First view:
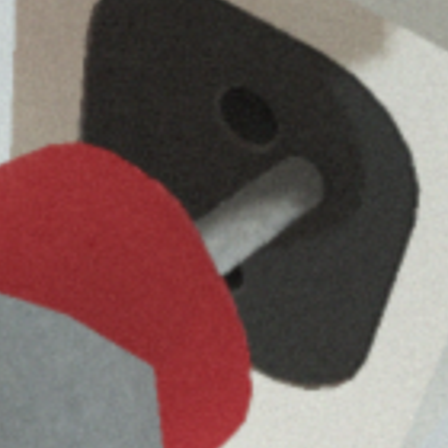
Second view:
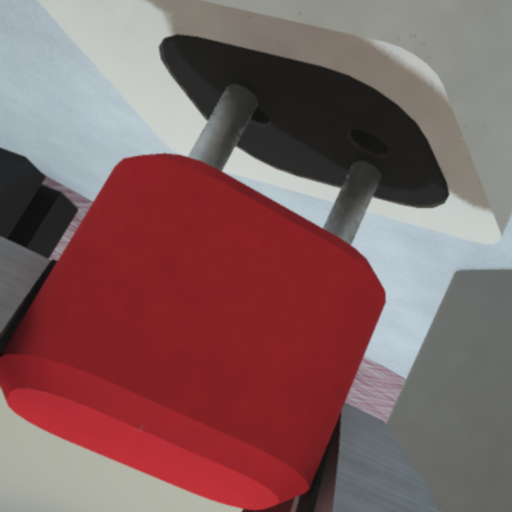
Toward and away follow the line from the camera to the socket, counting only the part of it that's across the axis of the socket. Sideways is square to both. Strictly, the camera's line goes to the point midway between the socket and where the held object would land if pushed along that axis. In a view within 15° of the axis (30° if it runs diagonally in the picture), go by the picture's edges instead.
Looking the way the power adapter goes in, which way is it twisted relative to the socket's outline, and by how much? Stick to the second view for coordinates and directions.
Clockwise, 41°
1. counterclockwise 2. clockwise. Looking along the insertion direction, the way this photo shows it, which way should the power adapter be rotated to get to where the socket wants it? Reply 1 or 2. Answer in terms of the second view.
1
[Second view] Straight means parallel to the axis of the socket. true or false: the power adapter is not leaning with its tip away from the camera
false
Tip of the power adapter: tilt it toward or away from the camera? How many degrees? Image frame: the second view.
Toward, 9°
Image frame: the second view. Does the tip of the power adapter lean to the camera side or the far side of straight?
It leans to the far side, by 9°.
